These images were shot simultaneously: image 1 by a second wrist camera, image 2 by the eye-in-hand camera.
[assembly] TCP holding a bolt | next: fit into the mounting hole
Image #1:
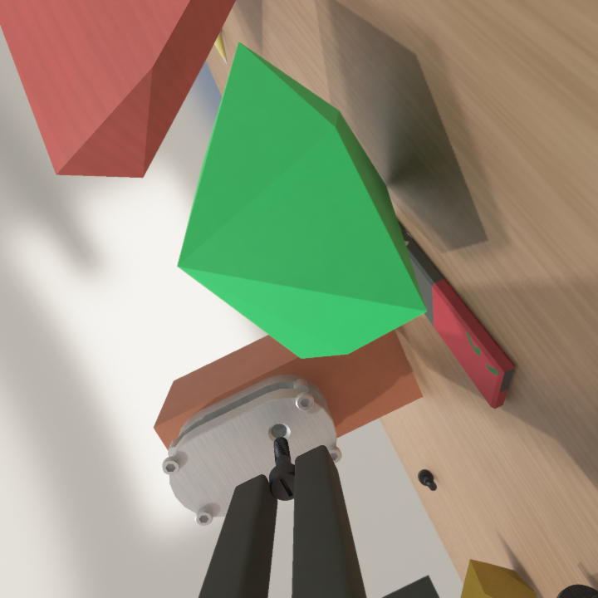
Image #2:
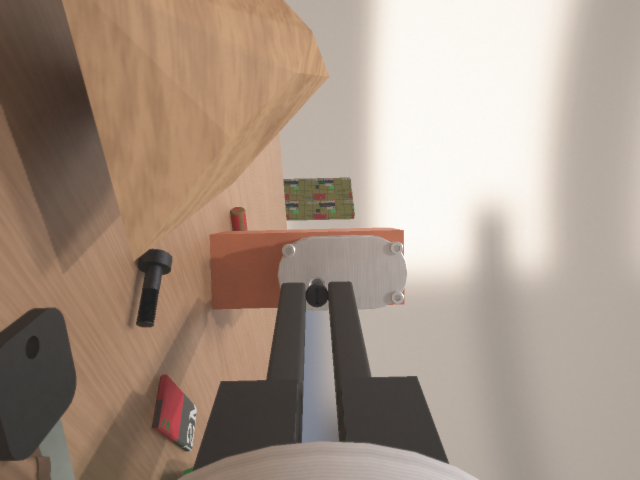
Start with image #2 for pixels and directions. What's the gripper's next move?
It's lined up and straight, so push it straight in.

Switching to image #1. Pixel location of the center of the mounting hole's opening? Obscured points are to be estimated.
(279,432)

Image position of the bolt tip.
(280,443)

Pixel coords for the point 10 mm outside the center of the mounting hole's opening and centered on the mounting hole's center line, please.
(281,449)

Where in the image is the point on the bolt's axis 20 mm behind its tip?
(285,482)

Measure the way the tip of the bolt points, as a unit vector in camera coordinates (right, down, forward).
[-0.11, -0.23, 0.97]

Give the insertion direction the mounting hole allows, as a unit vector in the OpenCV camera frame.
[-0.11, -0.23, 0.97]

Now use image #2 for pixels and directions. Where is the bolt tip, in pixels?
(316,287)

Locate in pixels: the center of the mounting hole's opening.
(317,284)

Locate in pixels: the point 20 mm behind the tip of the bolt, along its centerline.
(317,295)

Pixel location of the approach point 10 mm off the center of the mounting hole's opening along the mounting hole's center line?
(317,288)

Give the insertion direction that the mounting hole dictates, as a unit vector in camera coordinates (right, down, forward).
[-0.02, -0.06, 1.00]

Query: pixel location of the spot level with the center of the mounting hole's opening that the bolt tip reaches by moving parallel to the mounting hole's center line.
(316,285)

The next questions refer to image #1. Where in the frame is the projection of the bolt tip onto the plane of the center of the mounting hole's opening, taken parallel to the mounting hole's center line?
(279,432)
